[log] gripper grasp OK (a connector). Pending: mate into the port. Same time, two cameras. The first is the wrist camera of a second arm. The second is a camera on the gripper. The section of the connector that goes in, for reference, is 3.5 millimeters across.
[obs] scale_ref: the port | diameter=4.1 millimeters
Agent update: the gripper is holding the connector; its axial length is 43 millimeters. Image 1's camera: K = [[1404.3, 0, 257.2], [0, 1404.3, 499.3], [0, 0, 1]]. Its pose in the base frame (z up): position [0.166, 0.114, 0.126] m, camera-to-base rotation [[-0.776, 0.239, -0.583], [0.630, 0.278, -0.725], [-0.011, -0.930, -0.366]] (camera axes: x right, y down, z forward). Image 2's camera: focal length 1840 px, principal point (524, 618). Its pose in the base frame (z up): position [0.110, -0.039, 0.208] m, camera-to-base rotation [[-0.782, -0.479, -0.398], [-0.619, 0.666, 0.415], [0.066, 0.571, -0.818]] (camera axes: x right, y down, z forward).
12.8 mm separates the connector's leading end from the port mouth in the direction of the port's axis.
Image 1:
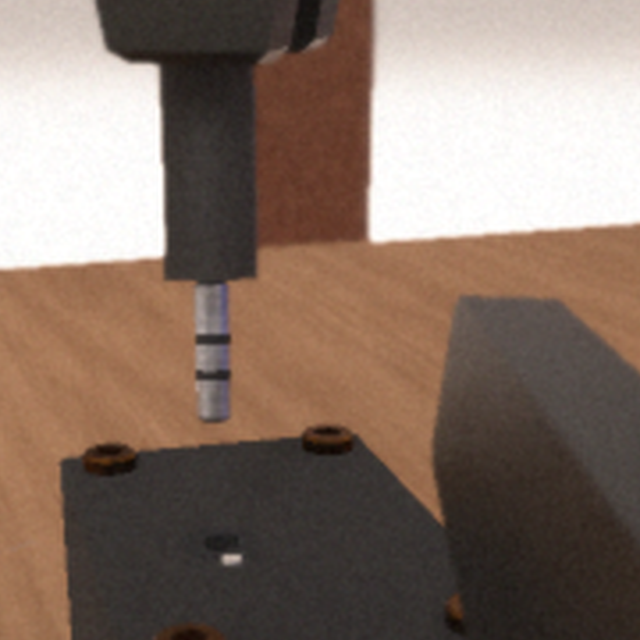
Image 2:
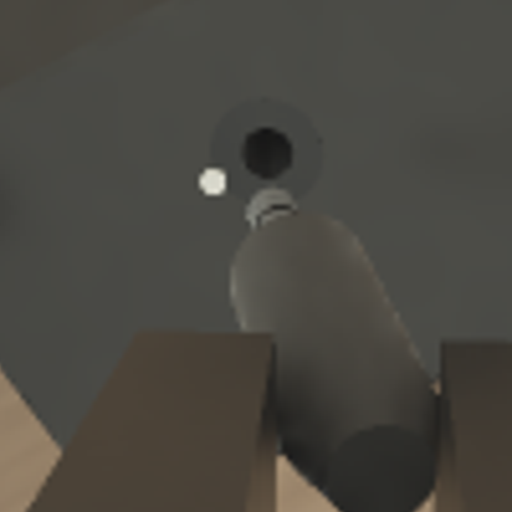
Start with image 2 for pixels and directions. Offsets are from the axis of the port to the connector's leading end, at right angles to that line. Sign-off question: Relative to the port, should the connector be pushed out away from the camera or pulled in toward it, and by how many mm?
Out away from the camera, 0.8 mm
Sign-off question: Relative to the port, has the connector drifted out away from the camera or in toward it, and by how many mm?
In toward the camera, 0.8 mm
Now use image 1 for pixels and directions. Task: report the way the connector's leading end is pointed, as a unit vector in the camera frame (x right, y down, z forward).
[0.02, 0.98, 0.18]
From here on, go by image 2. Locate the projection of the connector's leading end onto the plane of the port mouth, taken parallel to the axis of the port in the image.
(279, 145)
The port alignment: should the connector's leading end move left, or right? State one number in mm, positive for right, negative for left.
-0.8
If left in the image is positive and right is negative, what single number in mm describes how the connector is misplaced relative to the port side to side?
-0.8 mm
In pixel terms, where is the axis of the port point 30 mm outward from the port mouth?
(244, 322)
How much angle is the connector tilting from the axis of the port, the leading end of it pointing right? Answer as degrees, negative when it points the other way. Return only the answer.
-10.0
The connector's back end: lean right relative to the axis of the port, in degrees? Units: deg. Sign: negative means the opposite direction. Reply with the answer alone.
10.0
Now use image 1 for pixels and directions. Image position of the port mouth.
(221, 543)
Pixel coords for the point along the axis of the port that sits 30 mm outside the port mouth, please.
(214, 252)
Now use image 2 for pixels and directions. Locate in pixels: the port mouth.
(267, 153)
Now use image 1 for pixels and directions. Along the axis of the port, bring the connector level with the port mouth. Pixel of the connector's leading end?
(217, 538)
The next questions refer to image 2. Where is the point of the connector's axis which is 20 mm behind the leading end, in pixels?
(314, 314)
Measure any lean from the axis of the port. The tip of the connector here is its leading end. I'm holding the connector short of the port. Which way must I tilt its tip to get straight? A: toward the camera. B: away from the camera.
A
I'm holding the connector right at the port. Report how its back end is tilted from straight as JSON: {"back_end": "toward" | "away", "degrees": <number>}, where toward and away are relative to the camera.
{"back_end": "toward", "degrees": 4.9}
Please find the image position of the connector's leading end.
(271, 209)
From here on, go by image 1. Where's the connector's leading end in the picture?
(214, 421)
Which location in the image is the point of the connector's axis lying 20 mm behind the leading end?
(209, 217)
